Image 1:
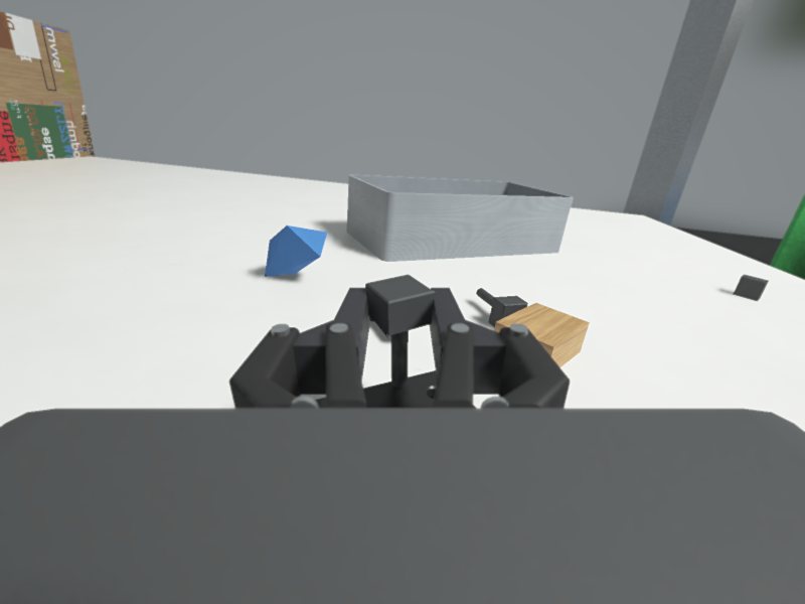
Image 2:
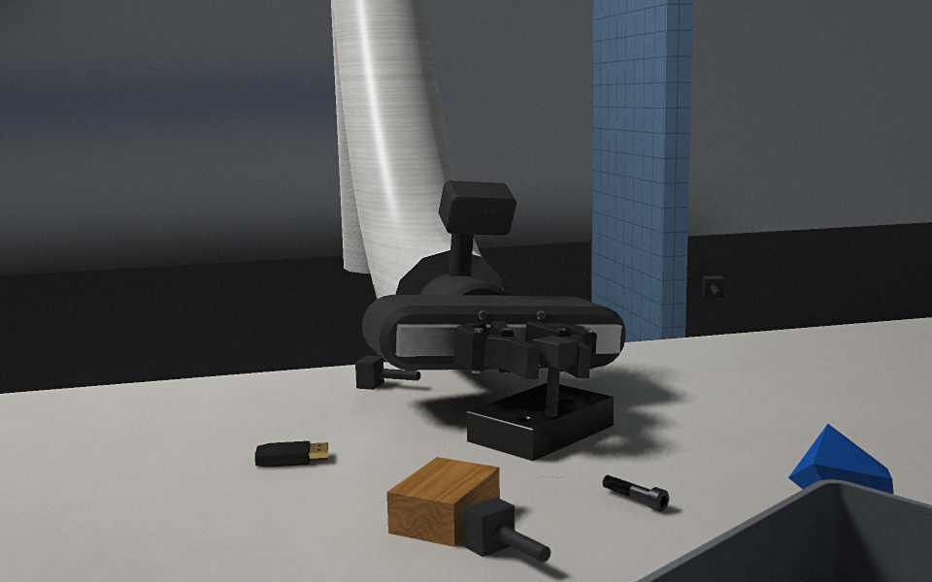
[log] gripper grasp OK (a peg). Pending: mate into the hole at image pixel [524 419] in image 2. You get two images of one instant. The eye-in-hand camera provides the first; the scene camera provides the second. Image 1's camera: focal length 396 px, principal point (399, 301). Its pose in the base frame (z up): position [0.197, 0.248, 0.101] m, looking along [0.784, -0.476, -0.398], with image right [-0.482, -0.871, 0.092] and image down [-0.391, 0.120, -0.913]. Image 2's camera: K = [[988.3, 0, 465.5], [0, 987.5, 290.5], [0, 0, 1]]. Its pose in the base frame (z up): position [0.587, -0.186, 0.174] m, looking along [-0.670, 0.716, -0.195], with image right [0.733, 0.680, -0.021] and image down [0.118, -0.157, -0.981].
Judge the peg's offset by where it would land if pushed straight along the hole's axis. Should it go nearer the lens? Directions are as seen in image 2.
Yes
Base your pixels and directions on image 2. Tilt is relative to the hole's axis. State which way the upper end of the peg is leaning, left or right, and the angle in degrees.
Right, 4 degrees
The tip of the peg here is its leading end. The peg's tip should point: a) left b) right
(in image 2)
b
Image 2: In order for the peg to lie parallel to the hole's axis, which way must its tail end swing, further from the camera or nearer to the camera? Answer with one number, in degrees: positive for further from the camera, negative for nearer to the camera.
-4
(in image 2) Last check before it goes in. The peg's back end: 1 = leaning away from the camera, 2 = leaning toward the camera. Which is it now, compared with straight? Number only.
1
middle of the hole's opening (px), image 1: (436, 392)
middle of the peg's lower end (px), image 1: (399, 384)
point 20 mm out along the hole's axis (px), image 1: (443, 343)
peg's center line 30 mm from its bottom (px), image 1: (399, 310)
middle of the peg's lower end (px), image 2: (550, 416)
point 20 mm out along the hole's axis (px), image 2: (523, 380)
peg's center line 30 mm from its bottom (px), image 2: (554, 357)
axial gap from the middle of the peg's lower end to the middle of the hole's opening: 0.4 mm
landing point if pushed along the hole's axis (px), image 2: (550, 417)
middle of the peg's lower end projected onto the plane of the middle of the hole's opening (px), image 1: (399, 385)
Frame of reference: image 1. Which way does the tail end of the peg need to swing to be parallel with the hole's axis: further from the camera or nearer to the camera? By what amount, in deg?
further, 3 deg
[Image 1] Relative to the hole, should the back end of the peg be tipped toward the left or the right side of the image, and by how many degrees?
Toward the right side, 5 degrees
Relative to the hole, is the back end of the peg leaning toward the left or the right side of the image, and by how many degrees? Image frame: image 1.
Toward the left side, 5 degrees
